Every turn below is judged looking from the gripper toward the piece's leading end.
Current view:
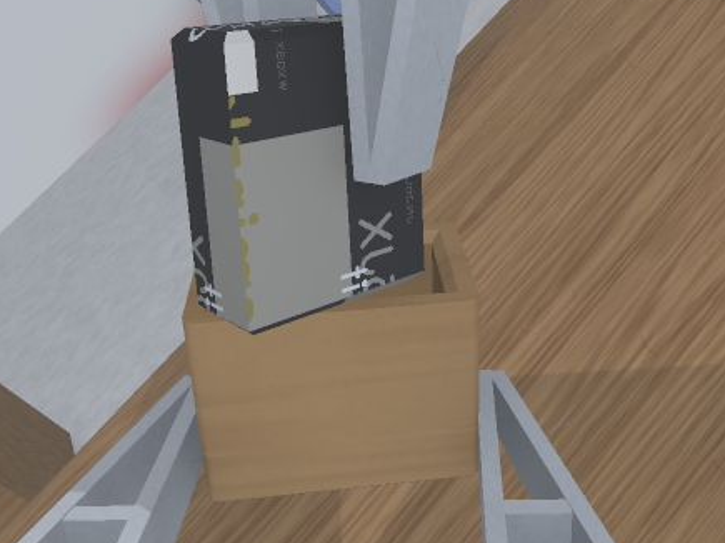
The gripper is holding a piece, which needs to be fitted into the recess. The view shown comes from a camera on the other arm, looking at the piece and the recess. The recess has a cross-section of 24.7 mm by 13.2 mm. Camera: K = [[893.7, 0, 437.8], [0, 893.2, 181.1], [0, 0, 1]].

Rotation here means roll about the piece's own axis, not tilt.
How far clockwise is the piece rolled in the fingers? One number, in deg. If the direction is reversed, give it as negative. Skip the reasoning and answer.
11
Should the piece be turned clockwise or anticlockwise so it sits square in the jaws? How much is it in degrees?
Anticlockwise, 11 deg
